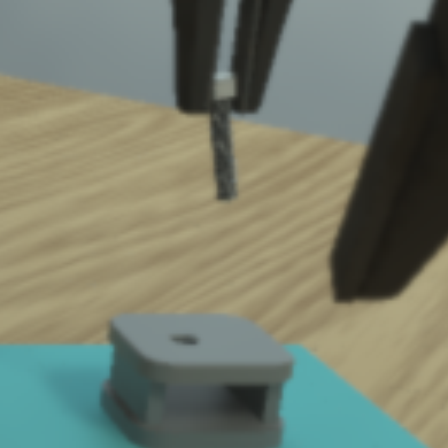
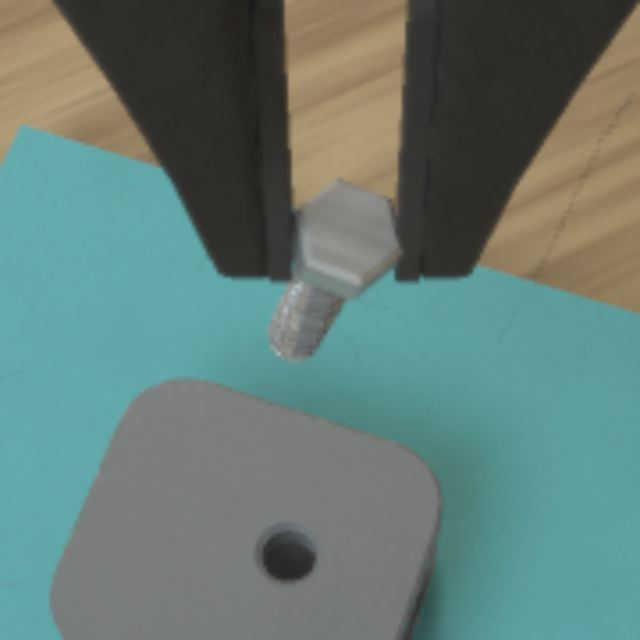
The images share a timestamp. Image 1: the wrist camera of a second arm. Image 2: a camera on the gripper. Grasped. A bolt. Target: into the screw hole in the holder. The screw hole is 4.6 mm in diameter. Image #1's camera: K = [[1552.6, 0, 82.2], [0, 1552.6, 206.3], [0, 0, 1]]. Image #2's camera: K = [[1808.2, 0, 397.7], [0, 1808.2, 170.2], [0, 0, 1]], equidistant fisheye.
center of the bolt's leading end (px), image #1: (227, 198)
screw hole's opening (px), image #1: (184, 338)
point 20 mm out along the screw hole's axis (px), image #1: (198, 231)
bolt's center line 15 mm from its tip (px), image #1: (219, 113)
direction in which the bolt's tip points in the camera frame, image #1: [0.11, 0.96, 0.26]
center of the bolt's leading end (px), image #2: (293, 336)
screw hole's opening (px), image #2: (288, 553)
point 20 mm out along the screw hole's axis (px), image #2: (281, 469)
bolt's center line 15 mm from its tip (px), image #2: (331, 264)
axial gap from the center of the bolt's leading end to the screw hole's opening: 2.8 cm
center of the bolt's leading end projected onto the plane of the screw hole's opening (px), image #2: (301, 474)
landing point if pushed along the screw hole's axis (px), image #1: (206, 352)
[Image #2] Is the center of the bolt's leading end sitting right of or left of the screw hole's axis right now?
right
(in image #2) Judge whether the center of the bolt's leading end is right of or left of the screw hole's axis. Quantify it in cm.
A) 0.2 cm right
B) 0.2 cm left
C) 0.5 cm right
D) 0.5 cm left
A
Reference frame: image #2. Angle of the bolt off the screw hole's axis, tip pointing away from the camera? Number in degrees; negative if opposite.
8
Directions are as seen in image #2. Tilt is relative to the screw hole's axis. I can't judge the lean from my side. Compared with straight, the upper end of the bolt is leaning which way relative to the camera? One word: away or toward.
toward
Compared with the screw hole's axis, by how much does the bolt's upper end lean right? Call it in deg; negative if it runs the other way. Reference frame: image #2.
10
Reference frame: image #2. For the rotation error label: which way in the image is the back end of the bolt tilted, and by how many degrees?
Right, 10°
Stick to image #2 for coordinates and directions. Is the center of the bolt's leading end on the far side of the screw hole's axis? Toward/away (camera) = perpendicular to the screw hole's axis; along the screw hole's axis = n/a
yes
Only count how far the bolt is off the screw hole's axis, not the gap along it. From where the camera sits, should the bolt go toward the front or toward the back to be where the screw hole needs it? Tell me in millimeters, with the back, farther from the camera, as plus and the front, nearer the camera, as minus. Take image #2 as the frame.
-7 mm
